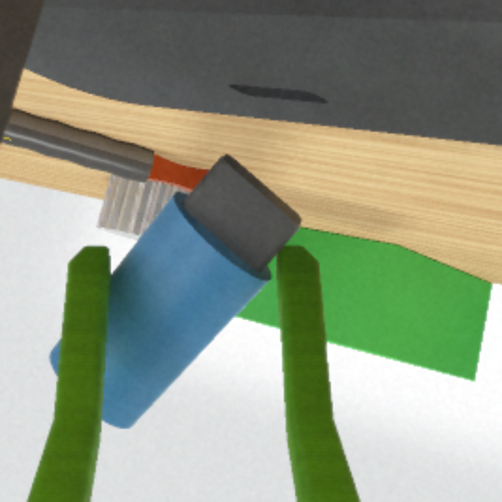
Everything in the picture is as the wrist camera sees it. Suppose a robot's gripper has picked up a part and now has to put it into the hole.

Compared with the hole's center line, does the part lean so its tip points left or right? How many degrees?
26° right

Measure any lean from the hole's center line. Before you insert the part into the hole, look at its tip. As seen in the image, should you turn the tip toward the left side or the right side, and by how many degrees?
The left side, 26 degrees

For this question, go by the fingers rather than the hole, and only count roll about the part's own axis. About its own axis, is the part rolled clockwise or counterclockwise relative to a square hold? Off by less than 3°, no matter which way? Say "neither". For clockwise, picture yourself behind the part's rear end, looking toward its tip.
Counterclockwise

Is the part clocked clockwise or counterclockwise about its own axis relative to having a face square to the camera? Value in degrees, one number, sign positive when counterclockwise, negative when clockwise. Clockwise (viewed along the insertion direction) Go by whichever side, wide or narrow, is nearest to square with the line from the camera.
-2

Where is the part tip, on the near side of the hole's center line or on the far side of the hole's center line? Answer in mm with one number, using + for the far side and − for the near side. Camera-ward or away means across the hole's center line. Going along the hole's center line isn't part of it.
-1.4

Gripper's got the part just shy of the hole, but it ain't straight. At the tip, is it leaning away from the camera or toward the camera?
Toward

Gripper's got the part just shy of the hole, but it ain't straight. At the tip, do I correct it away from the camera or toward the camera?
Away

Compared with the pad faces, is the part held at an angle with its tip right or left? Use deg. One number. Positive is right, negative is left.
38

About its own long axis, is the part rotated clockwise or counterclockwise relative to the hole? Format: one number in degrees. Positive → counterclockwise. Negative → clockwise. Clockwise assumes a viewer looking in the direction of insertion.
-38
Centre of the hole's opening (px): (277, 93)
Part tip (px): (262, 188)
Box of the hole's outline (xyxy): [223, 83, 334, 104]
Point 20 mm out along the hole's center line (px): (229, 291)
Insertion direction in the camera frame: [0.25, -0.93, 0.27]
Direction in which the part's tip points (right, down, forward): [0.62, -0.77, -0.17]
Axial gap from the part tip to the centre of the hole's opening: 9.8 mm
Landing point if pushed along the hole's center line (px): (285, 92)
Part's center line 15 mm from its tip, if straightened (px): (225, 343)
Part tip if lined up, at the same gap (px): (254, 188)
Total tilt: 35°
